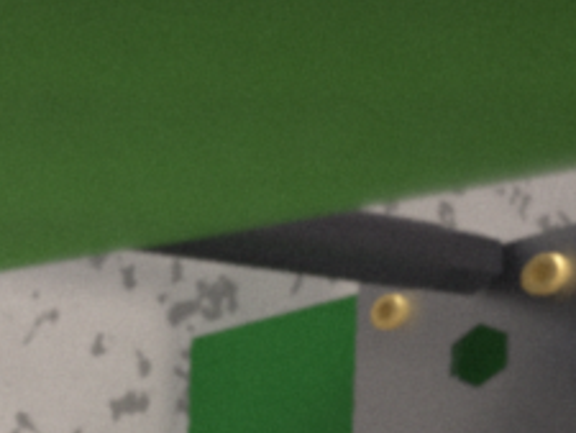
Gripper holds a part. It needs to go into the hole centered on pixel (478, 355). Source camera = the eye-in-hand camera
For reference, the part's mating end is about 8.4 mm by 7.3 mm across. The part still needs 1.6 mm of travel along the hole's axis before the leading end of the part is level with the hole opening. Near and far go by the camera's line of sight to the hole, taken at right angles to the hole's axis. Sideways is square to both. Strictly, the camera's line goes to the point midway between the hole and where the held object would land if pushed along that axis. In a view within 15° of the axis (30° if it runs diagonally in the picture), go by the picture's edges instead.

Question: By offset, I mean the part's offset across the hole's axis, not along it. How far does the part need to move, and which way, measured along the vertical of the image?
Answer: 11.0 mm toward the bottom
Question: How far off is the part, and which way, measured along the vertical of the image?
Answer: 11.0 mm toward the top
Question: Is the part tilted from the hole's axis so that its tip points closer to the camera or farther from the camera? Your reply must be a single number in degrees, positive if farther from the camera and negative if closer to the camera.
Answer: 2
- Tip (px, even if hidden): (474, 264)
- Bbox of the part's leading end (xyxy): [450, 237, 500, 291]
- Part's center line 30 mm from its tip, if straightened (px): (295, 235)
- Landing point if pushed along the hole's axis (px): (483, 266)
